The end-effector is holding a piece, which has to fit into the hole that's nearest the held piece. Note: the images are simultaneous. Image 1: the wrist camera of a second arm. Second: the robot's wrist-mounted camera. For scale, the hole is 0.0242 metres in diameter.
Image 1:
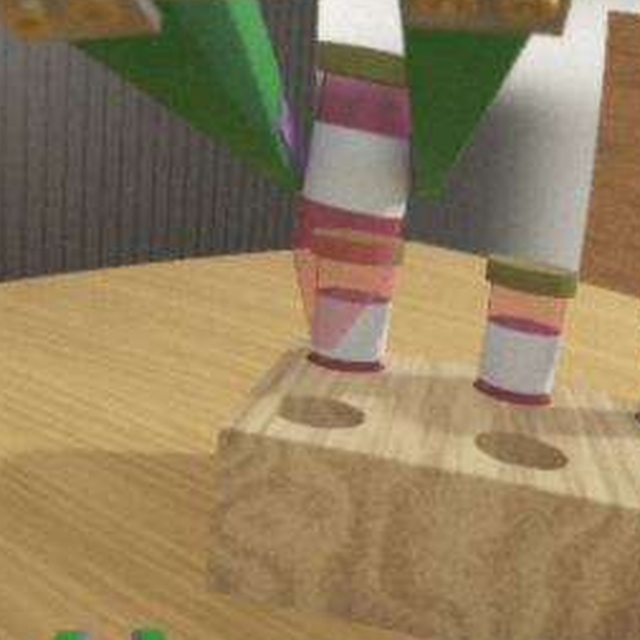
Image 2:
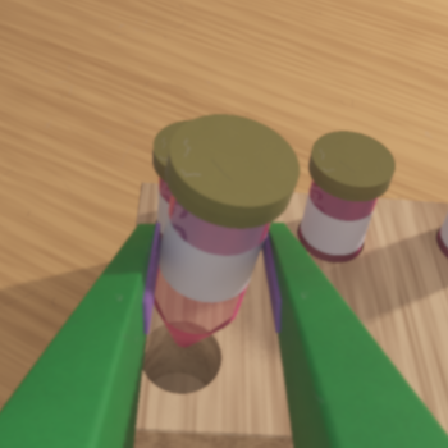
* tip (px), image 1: (322, 345)
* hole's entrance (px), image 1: (317, 411)
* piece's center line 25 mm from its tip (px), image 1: (344, 242)
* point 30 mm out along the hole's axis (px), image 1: (331, 291)
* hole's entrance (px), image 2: (181, 355)
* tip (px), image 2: (183, 338)
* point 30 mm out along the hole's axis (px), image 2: (186, 293)
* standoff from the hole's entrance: 18.1 mm
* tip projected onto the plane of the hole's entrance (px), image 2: (180, 373)
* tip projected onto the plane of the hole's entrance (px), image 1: (314, 418)
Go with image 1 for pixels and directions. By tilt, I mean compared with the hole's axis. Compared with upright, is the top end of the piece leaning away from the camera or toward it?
toward
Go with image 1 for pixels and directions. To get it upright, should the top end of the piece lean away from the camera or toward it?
away
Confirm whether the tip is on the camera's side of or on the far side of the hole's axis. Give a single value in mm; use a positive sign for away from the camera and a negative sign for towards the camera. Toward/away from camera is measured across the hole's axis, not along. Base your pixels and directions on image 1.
-5.7
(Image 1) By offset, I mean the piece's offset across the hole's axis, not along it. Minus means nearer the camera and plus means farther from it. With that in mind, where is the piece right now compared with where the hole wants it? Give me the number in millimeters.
-5.7 mm
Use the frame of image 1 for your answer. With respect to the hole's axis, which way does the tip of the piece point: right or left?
left
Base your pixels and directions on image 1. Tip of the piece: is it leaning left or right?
Left.
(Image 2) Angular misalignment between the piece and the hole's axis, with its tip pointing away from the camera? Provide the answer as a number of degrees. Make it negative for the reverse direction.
1
